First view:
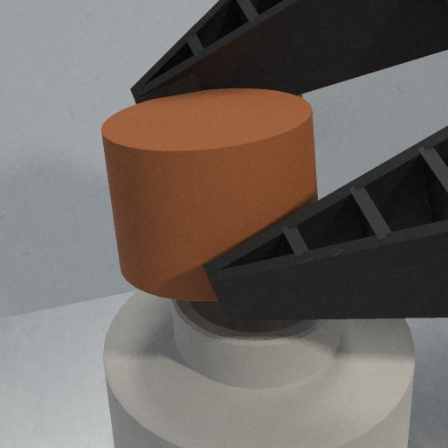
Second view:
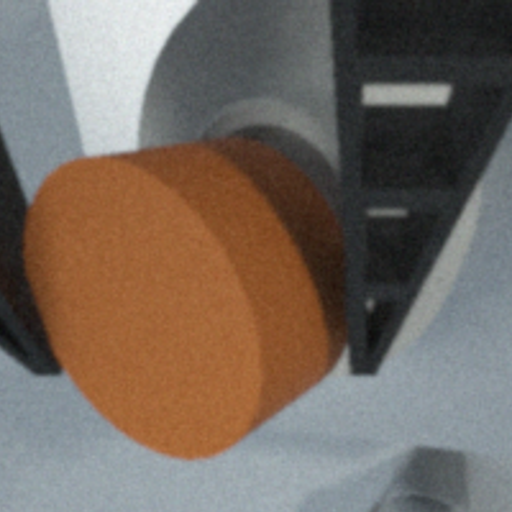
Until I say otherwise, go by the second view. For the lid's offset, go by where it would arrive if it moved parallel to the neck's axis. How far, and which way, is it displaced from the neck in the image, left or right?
1.8 mm left
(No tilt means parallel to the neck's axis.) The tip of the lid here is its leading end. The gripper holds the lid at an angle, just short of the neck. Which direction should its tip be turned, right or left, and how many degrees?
Left, 13 degrees
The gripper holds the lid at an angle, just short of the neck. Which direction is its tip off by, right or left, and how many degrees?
Right, 13 degrees
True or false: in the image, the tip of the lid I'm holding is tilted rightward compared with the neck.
True
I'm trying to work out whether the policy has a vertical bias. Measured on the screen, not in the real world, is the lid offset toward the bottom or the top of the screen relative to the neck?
Bottom
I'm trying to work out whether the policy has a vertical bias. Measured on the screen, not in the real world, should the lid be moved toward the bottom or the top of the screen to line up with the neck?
Top
